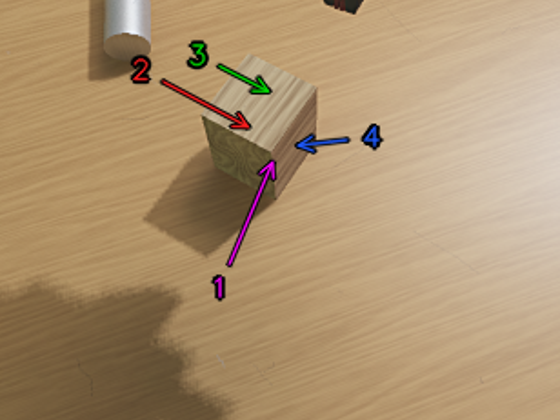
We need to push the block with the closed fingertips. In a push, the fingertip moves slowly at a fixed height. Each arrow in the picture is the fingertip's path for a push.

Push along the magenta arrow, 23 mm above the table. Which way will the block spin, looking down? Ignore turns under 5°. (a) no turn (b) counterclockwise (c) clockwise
b
